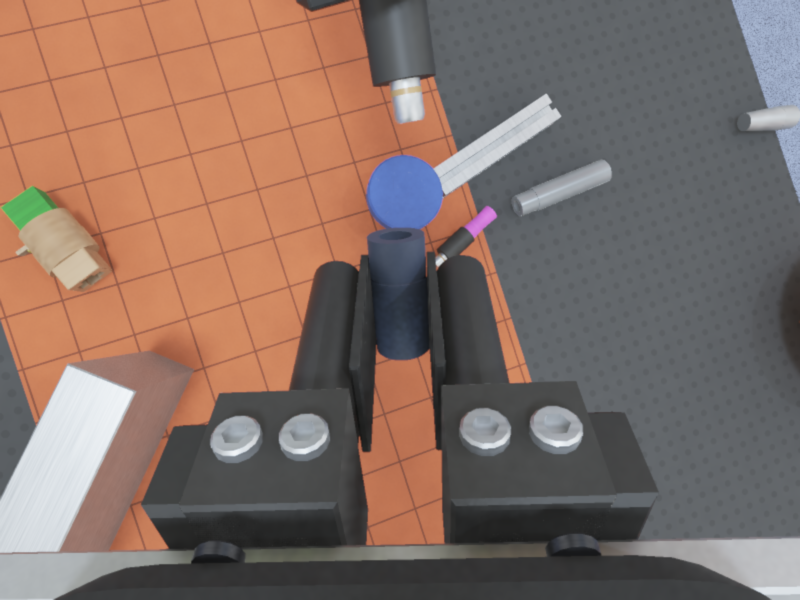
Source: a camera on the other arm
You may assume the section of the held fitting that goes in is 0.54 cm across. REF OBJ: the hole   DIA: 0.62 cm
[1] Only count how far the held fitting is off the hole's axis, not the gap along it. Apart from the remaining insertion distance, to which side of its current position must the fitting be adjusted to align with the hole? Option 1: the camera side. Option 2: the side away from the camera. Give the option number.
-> 1
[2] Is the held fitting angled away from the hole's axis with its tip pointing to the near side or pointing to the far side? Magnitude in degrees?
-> Near side, 6°
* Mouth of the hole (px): (395, 235)
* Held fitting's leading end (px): (410, 121)
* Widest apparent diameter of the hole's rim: 33 px
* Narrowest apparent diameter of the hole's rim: 9 px
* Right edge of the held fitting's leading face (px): (423, 119)
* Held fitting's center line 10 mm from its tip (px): (401, 60)
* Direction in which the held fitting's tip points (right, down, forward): [0.16, 0.94, 0.30]
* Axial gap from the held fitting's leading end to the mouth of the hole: 20 mm
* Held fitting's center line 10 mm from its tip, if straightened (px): (406, 59)
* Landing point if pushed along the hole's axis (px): (416, 230)
